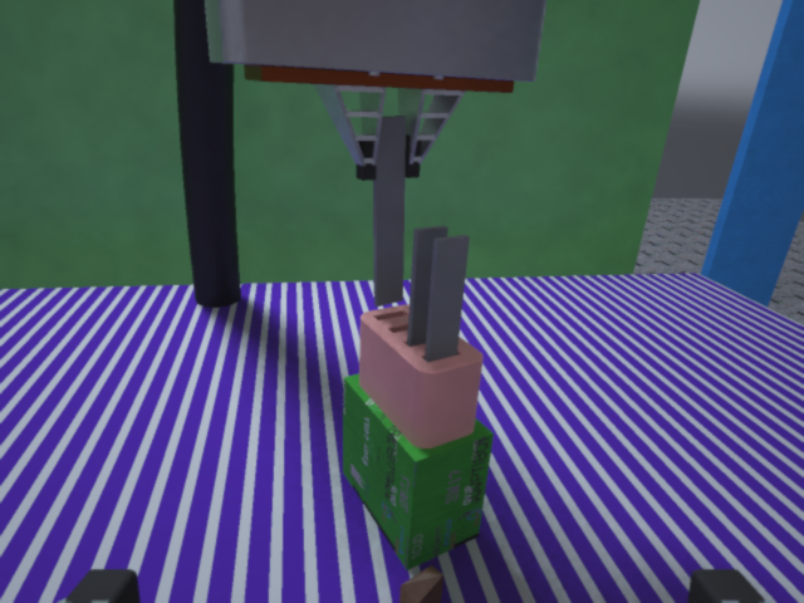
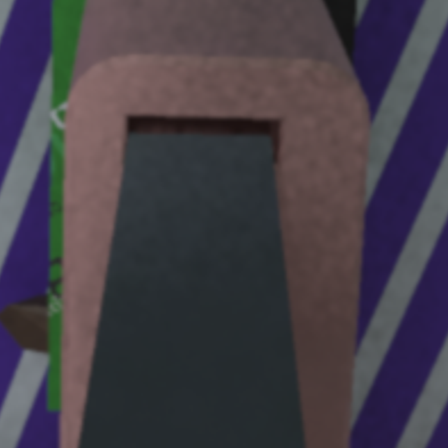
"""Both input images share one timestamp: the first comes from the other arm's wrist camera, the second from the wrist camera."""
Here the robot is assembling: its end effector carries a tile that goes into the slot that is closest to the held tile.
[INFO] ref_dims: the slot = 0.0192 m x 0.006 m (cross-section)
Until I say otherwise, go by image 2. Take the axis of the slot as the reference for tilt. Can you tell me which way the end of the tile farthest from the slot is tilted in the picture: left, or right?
Left
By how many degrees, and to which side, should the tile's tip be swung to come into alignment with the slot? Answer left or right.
3 degrees, left
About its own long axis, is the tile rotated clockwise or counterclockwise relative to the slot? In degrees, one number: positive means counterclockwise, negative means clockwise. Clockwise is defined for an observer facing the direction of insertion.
+2
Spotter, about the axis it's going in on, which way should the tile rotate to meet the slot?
Clockwise
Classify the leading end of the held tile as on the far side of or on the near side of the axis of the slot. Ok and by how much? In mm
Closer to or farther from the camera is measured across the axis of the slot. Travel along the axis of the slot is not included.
2.1 mm to the near side
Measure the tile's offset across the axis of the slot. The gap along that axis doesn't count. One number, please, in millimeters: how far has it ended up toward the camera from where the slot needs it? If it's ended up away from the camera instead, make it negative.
+2.1 mm
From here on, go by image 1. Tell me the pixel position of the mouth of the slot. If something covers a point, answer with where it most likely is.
(391,315)
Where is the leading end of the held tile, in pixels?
(388,302)
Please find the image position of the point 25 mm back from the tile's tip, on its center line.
(388,261)
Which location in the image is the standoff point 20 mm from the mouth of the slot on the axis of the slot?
(392,282)
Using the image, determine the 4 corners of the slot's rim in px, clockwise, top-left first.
(373,315), (403,310), (408,314), (378,320)
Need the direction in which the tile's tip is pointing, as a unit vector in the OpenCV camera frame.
[-0.01, 0.91, 0.42]
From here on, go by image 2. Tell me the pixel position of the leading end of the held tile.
(199,148)
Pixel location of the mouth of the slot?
(202,141)
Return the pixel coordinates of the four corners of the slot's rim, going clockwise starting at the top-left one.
(126,116), (281,120), (278,165), (125,161)
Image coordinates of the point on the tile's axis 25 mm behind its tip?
(197,249)
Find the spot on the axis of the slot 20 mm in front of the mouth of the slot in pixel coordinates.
(209,214)
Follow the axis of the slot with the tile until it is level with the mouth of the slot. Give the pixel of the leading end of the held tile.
(197,125)
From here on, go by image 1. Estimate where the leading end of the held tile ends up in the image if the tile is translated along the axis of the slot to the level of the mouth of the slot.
(388,313)
